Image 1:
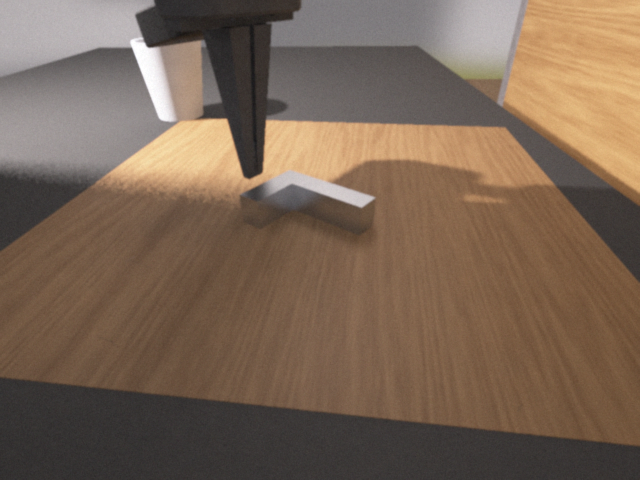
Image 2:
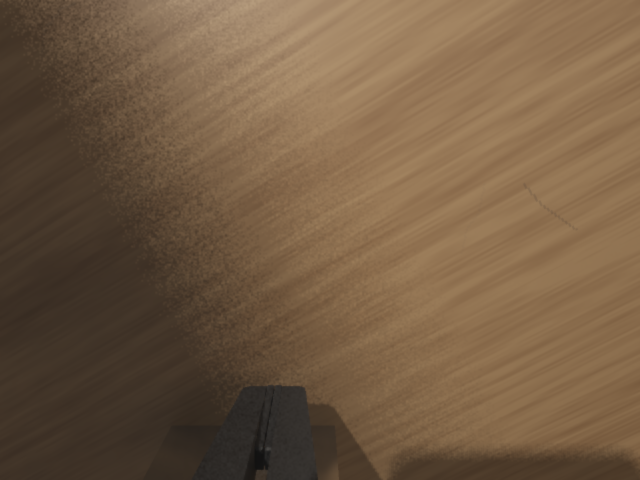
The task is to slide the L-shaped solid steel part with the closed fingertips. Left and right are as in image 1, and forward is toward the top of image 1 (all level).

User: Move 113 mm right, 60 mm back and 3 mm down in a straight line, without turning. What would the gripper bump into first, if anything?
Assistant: The L-shaped solid steel part
